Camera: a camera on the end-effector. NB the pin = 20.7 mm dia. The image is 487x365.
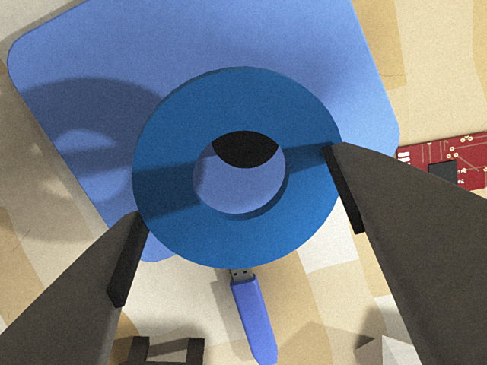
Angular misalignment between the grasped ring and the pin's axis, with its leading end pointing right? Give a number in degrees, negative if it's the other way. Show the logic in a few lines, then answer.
Leading end at (238, 171)
10 mm back along its center line: (245, 185)
If it were straight, that would be at (238, 185)
The difference has a component of 6.4 px right
At about 3.9 px/mm, that's 6.4 / 3.9 = 1.6 mm
Its rear end leans asin(1.6 / 10) = 9° that way, so its leading end points left
So: -9
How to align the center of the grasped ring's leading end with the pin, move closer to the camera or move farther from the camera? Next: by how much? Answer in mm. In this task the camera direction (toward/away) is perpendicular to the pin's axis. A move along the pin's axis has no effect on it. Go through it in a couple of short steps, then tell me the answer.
Leading end at (238, 171), pin at (245, 135)
Gap along the axis ≈ 13.6 mm
Pushed straight on, it lands at (239, 153)
Its miss has a component of 18.2 px farther from the camera
Scale that way ≈ 3.21 px/mm
Offset = 18.2 / 3.21 = 5.7 mm
So: Closer, 5.7 mm
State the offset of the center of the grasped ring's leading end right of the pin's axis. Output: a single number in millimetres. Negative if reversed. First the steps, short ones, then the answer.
Leading end at (238, 171), pin at (245, 135)
Gap along the axis ≈ 13.6 mm
Pushed straight on, it lands at (239, 153)
Its miss has a component of 6.4 px left
Scale that way ≈ 3.39 px/mm
Offset = 6.4 / 3.39 = 1.9 mm
So: -1.9
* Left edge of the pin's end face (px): (210, 135)
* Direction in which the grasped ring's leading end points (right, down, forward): [-0.17, -0.40, 0.90]
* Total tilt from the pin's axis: 9°
